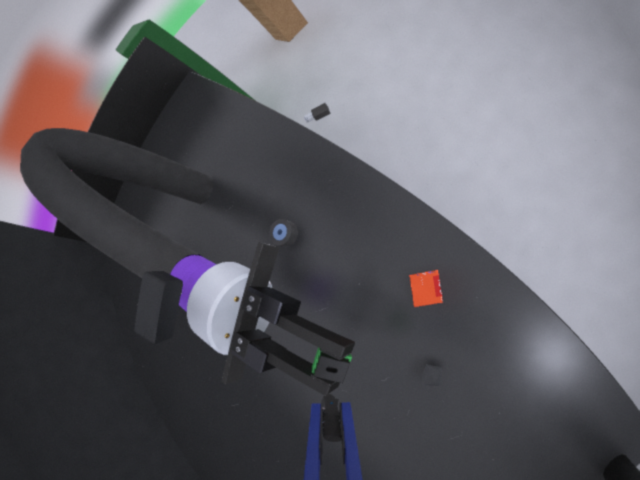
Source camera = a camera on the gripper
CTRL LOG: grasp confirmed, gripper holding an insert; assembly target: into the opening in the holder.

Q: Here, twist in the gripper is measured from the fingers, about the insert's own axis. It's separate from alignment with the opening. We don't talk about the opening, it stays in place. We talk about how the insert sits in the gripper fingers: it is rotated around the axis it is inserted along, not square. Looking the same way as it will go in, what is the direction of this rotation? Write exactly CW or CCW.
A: CW

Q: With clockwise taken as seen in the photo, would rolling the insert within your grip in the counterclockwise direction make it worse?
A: No

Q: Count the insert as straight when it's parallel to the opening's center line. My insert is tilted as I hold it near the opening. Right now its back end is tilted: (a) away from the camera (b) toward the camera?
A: a

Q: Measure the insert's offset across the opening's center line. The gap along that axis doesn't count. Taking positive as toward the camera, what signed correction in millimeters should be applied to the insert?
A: +7.9 mm

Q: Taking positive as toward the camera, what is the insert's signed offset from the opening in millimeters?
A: -7.9 mm

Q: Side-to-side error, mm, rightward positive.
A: -2.0 mm

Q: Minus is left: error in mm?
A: -2.0 mm
